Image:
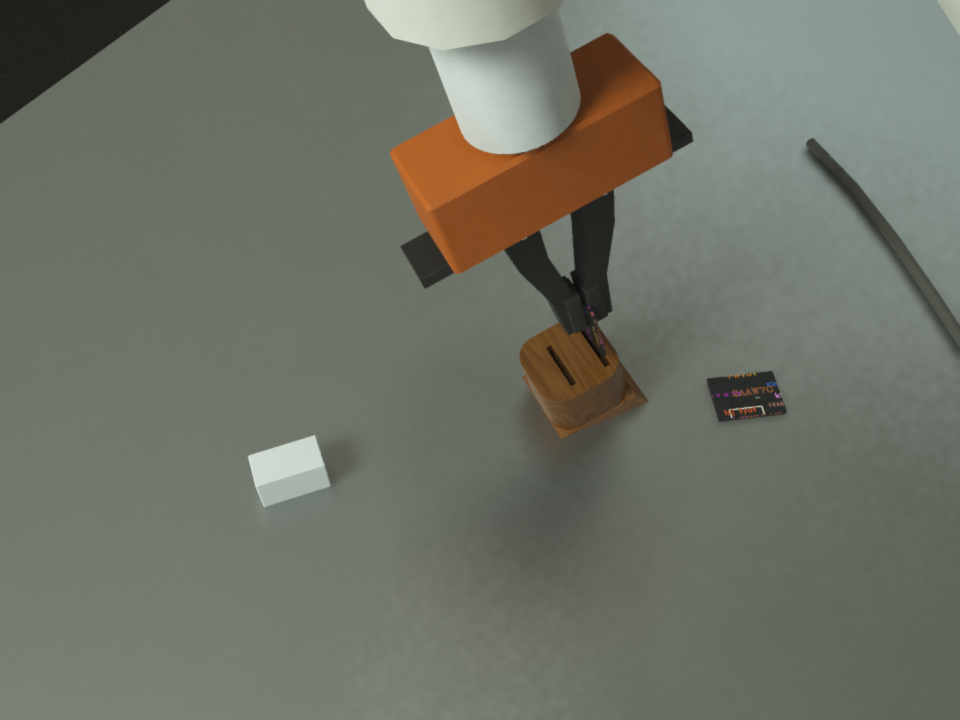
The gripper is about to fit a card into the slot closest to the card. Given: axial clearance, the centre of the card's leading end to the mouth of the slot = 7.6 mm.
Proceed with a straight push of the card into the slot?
Yes. It's lined up and straight, so guide it straight in.
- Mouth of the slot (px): x=594, y=346
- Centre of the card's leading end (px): x=591, y=337
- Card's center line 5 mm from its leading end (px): x=589, y=331
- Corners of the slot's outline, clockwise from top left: x=578, y=329, x=583, y=326, x=610, y=364, x=604, y=367
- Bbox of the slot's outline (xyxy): [578, 326, 610, 367]
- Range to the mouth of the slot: 47.8 cm
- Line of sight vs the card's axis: 34.3 degrees
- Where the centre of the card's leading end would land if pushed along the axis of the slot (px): x=594, y=347
